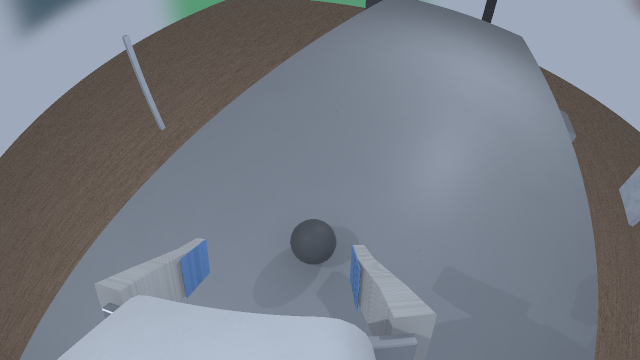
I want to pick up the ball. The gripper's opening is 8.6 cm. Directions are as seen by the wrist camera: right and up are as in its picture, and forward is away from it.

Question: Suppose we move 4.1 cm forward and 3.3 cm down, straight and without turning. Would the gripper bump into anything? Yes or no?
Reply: No

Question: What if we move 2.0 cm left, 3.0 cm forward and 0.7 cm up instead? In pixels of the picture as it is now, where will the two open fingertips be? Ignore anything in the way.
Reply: (198, 234) and (316, 240)

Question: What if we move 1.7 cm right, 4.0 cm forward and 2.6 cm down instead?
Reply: (252, 276) and (366, 279)
